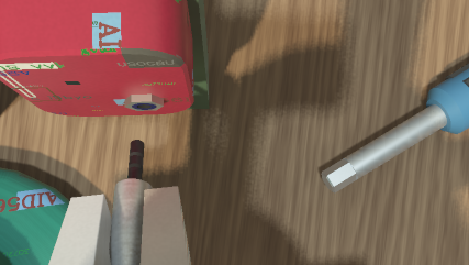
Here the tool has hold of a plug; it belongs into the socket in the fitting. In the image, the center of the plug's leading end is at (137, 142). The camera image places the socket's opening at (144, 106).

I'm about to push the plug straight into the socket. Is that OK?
No. Swing the plug's back end 4° right and 27° away from the camera, pivoting on its tip. Shift the plug 1.8 mm right and 2.9 mm toward the camera. Then guide it straight in.
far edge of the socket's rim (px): (144, 108)
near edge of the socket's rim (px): (144, 104)
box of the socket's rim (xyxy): [136, 104, 151, 108]
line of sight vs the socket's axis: 75°
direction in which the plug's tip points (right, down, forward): [-0.01, -0.87, 0.50]
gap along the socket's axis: 8.4 mm
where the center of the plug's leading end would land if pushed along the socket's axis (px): (136, 109)
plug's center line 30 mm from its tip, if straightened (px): (139, 262)
